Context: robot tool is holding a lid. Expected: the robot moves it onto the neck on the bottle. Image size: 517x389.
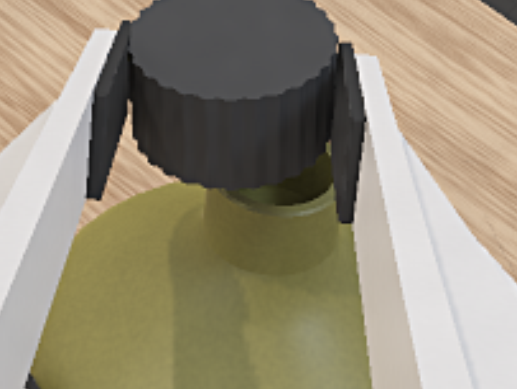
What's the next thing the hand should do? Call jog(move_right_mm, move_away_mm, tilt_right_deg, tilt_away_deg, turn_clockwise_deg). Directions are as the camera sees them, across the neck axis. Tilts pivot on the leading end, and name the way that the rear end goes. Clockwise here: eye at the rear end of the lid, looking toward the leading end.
jog(5.7, 2.5, 5, 0, 0)
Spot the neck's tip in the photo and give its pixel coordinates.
[278, 166]
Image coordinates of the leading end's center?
[233, 123]
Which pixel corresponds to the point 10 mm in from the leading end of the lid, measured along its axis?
[232, 50]
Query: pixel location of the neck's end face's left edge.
[208, 158]
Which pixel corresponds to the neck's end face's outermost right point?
[348, 174]
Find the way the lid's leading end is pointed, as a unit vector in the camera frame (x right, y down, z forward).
[-0.02, 0.83, 0.55]
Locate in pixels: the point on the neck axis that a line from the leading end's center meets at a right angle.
[284, 115]
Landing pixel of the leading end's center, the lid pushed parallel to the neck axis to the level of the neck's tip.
[228, 174]
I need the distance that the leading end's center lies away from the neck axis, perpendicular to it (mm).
6.2
